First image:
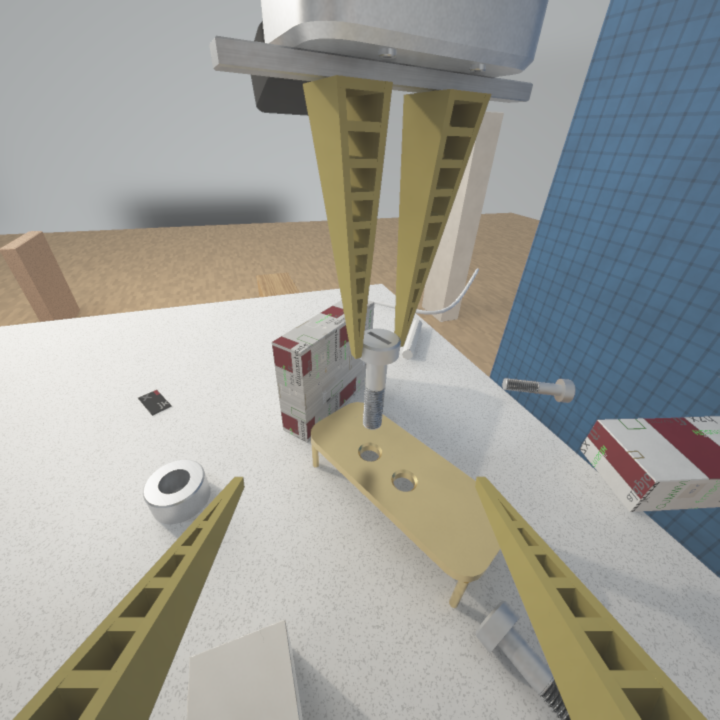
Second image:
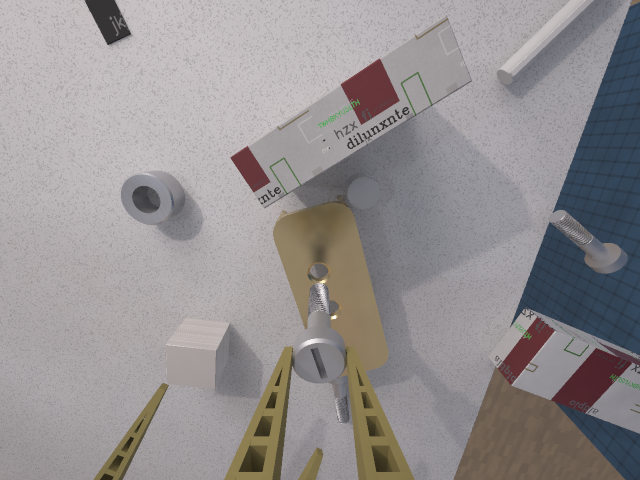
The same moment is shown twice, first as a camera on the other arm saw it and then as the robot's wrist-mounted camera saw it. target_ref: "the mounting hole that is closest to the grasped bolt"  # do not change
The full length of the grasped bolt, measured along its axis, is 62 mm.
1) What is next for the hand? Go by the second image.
It's lined up and straight, so guide it straight in.

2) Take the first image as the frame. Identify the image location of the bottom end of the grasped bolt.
[372, 423]

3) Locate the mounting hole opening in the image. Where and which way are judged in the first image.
[370, 451]

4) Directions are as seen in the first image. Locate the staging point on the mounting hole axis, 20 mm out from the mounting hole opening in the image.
[371, 430]

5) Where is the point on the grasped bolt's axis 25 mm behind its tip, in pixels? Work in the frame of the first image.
[374, 392]

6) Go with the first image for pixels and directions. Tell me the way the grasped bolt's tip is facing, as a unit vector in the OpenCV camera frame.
[-0.04, 0.83, 0.56]

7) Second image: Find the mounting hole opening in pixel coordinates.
[319, 273]

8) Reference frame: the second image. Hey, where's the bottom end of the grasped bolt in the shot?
[319, 291]

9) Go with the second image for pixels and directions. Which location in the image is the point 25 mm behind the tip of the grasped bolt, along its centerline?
[319, 313]

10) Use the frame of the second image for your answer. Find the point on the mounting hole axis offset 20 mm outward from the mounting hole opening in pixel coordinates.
[319, 286]

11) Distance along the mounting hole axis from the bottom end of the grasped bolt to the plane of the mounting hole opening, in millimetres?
26.3 mm

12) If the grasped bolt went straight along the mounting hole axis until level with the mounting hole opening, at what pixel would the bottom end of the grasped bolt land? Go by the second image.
[319, 273]

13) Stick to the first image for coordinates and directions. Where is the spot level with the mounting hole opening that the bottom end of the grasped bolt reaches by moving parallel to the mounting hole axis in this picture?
[369, 451]
